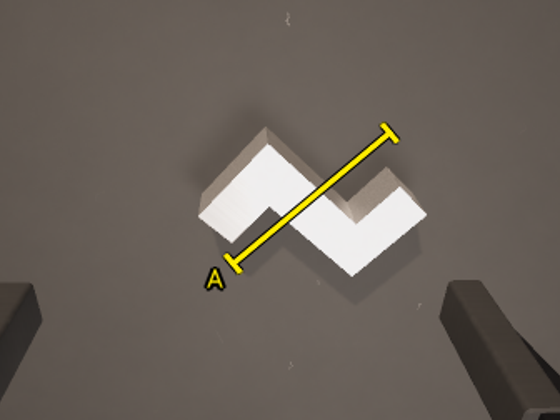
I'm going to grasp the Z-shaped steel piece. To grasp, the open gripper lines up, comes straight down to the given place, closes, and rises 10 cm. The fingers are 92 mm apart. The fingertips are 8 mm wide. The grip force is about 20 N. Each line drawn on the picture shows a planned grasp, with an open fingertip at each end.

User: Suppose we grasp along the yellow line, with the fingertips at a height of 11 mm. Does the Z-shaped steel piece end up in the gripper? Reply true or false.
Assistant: true
